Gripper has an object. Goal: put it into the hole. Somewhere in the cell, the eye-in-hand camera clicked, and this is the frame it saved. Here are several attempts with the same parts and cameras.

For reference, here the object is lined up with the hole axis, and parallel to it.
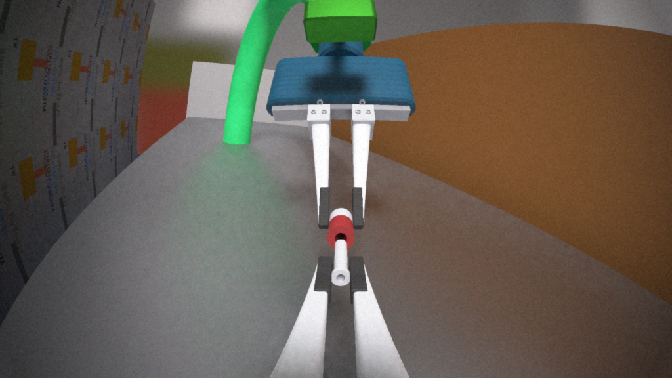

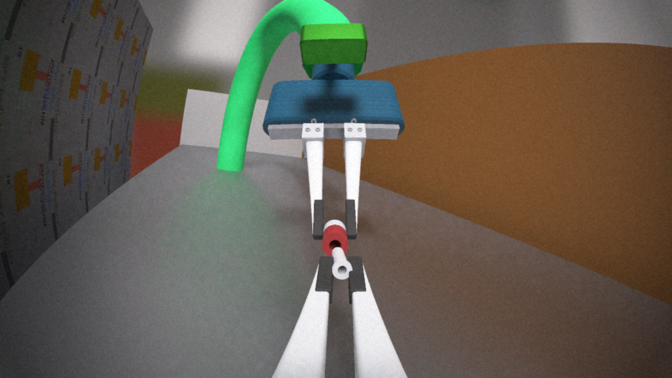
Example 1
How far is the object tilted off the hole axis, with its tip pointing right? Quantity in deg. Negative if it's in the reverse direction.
-2.6
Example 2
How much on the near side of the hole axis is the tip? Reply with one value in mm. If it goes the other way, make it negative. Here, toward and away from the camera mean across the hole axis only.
-0.7
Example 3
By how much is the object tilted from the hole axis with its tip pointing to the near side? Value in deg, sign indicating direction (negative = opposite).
-8.0
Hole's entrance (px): (335, 245)
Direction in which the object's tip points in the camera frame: [-0.05, 0.01, 1.00]
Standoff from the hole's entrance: 10.5 mm

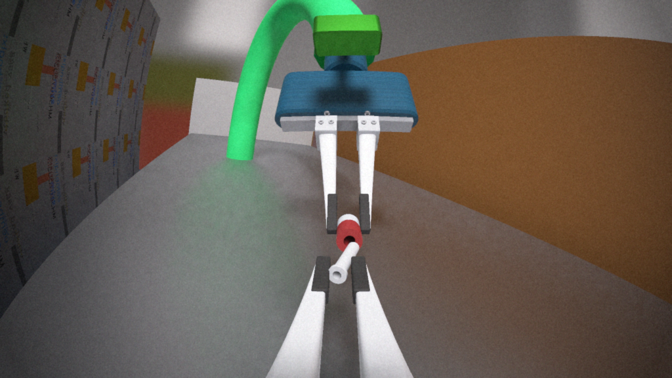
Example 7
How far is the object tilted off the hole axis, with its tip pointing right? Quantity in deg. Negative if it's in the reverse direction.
+14.9
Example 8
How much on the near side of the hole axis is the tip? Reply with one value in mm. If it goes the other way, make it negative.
+0.7
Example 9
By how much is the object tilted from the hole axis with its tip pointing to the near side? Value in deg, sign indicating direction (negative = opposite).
-1.9
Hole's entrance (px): (349, 241)
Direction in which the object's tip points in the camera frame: [0.28, -0.17, 0.95]
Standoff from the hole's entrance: 11.6 mm

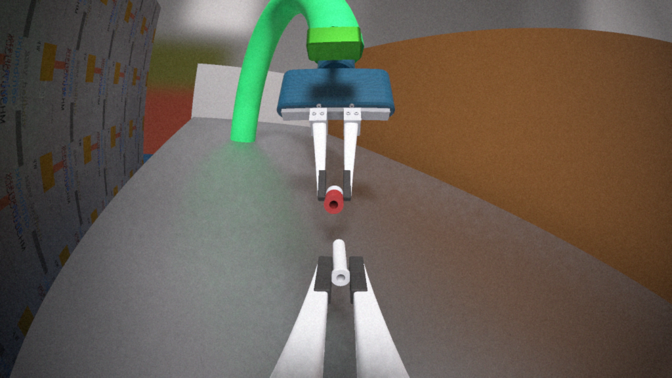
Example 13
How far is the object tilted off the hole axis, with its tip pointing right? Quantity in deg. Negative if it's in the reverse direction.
-2.0
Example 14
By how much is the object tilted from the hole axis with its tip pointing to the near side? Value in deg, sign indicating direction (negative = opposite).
-0.1
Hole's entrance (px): (333, 204)
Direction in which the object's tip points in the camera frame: [-0.02, -0.26, 0.97]
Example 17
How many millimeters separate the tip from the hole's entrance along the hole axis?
Can't tell exactly from this far: about 61 to 83 mm. A closer look would settle it.

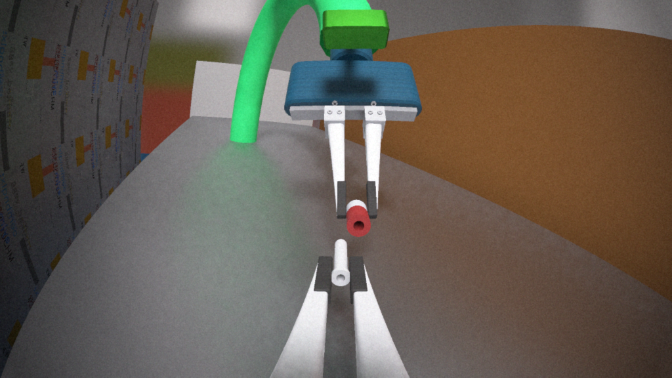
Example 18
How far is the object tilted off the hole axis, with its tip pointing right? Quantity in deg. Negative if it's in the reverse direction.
0.0
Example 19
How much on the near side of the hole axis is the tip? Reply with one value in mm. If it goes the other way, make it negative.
+1.5
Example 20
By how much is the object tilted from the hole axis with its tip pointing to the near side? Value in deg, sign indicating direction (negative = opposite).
0.0
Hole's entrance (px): (358, 225)
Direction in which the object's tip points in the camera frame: [0.02, -0.26, 0.97]
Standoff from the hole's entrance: 27.5 mm

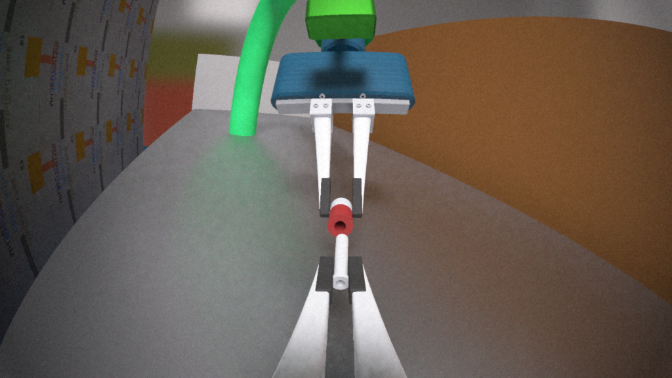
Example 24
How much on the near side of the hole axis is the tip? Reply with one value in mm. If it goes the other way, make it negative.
+1.6
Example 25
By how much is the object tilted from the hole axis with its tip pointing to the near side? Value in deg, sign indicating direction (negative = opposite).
+9.8
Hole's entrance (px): (340, 226)
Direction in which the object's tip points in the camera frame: [0.04, -0.45, 0.89]
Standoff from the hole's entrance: 19.7 mm

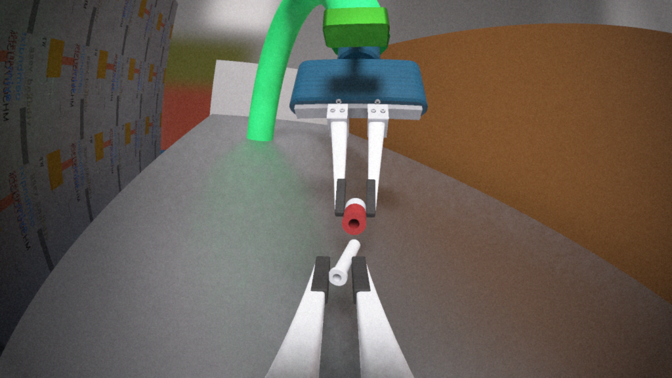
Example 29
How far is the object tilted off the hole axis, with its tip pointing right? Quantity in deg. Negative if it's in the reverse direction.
+10.9
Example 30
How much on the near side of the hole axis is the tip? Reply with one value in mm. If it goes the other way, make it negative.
-0.8
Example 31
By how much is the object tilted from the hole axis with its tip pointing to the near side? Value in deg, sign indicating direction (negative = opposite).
+1.3
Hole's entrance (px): (354, 223)
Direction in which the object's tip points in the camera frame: [0.29, -0.26, 0.92]
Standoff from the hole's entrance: 27.8 mm

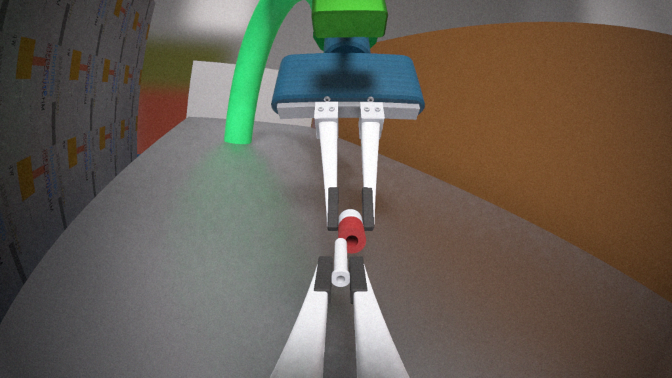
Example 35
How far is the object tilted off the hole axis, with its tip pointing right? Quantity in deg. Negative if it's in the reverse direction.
0.0
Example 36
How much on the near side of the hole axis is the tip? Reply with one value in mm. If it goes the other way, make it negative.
-0.5
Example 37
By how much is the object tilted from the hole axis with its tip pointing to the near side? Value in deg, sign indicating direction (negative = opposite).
+2.6
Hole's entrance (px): (351, 241)
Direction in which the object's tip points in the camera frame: [0.02, -0.30, 0.95]
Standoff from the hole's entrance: 1.2 mm
